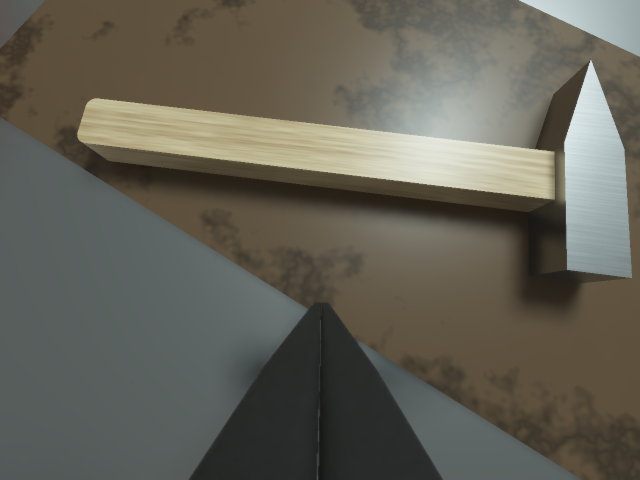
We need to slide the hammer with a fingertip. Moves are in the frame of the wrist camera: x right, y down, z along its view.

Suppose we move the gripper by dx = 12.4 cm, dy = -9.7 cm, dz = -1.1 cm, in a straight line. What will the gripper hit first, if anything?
Nothing
